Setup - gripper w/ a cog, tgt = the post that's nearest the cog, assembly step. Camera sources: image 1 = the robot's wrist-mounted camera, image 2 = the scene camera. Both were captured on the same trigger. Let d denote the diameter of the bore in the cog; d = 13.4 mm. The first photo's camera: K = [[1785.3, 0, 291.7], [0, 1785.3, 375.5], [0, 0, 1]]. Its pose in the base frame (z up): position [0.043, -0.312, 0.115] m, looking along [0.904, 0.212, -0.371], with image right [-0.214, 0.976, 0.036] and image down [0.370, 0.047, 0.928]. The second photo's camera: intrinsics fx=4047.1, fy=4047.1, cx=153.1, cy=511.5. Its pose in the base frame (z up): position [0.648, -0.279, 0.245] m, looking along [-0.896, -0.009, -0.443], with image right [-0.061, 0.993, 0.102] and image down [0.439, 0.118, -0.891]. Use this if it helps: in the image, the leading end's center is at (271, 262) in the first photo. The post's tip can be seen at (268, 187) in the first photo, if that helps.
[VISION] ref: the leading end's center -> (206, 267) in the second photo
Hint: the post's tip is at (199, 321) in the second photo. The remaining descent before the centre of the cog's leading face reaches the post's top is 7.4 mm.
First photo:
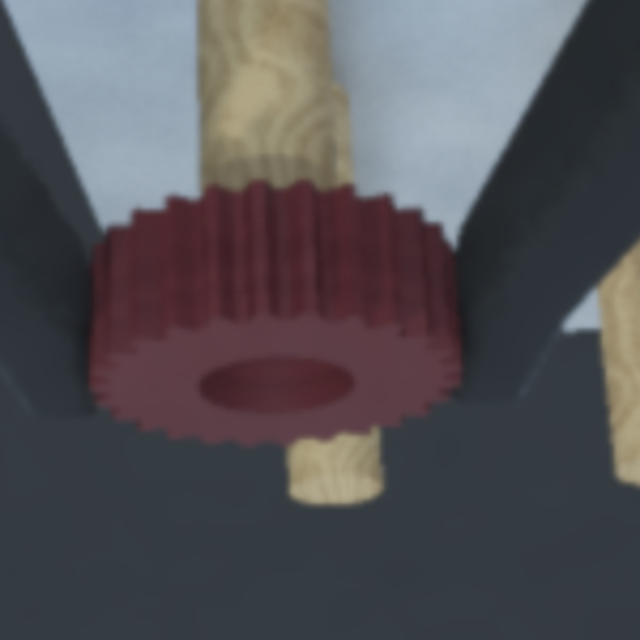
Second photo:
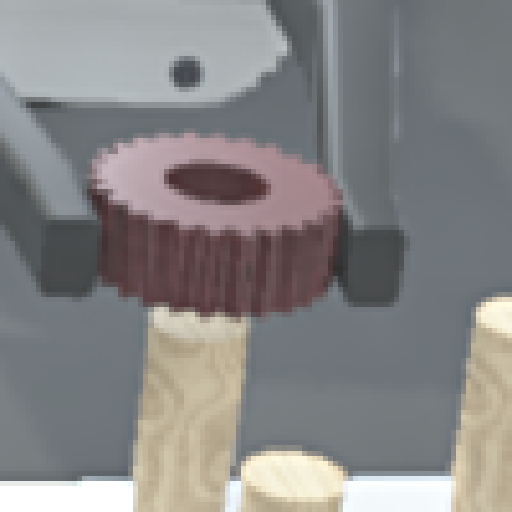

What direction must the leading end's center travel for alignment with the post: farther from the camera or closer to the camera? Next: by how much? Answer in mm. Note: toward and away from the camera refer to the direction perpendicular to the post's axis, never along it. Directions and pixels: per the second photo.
0 mm

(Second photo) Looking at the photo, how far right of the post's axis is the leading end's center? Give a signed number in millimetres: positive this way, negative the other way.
0
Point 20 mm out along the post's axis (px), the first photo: (276, 397)
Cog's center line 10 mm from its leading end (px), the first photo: (275, 369)
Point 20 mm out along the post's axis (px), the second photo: (217, 174)
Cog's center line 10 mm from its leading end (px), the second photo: (215, 194)
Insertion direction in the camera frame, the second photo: [-0.10, 0.89, 0.44]
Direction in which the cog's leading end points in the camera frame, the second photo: [-0.10, 0.89, 0.45]
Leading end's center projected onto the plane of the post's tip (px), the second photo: (200, 321)
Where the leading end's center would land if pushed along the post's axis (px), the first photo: (269, 187)
